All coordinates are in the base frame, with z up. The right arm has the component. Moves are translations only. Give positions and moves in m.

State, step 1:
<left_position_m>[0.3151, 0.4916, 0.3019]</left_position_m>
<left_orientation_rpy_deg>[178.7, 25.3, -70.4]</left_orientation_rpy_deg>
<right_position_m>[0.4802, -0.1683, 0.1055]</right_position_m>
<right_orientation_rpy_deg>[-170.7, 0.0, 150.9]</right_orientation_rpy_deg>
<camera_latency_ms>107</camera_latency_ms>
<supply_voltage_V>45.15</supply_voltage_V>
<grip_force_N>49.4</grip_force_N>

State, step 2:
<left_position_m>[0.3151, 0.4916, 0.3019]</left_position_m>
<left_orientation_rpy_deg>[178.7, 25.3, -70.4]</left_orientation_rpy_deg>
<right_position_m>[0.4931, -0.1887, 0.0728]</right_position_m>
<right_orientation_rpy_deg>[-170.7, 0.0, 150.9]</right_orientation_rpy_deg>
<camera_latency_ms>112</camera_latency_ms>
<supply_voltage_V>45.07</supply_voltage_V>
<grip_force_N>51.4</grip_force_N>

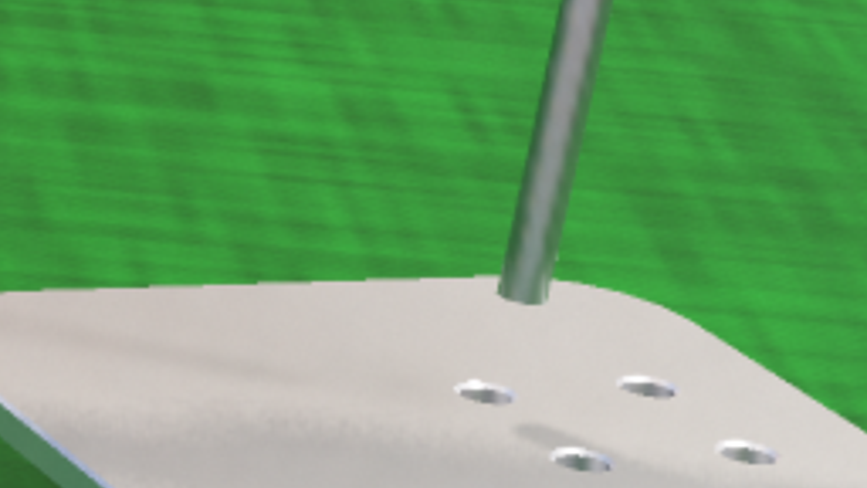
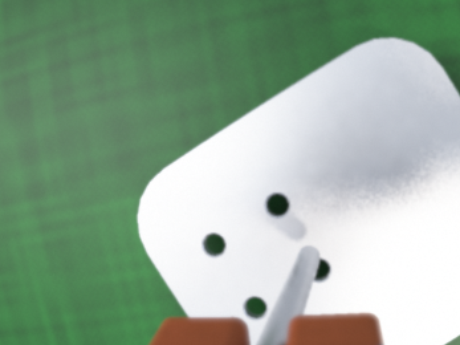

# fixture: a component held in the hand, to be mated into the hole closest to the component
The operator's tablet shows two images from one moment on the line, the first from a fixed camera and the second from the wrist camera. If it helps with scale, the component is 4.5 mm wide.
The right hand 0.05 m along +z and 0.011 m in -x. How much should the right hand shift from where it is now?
[-0.0110, 0.0000, 0.0500]
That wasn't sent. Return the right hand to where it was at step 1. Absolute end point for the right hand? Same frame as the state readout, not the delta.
[0.4802, -0.1683, 0.1055]
